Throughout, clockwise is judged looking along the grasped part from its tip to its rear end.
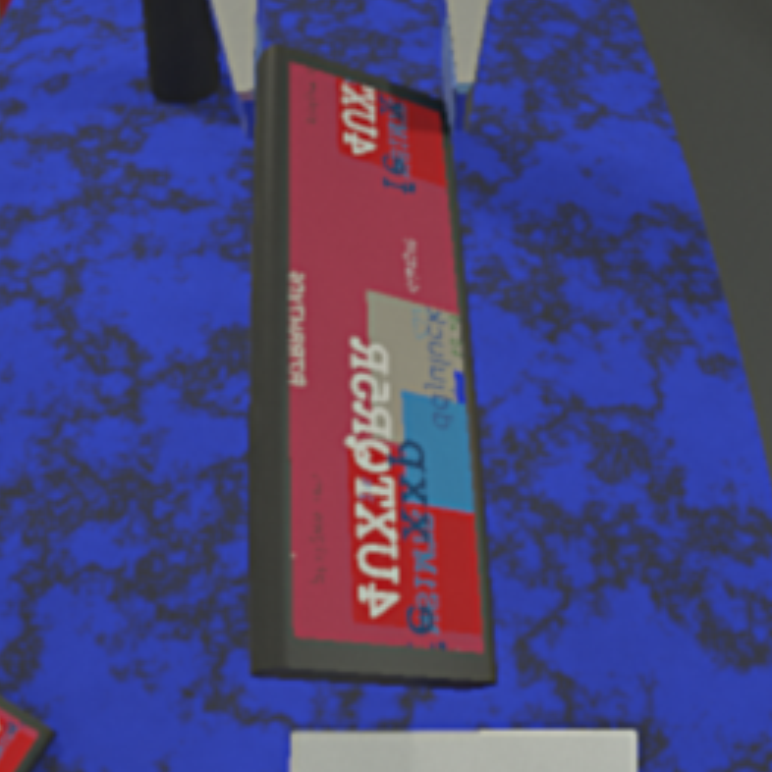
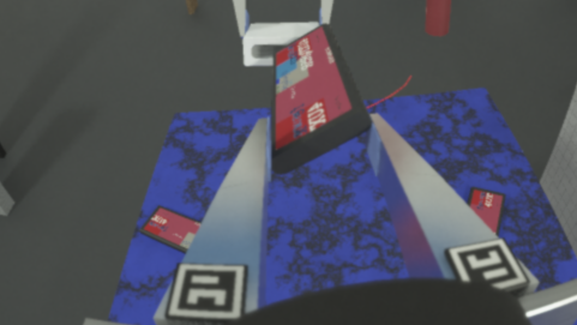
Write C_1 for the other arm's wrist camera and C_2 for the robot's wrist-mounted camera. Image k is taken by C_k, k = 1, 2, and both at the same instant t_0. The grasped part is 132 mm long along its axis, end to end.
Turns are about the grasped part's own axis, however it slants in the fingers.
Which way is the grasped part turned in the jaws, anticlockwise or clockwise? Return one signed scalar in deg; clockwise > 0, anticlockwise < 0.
+30.1

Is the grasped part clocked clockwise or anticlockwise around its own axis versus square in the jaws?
clockwise
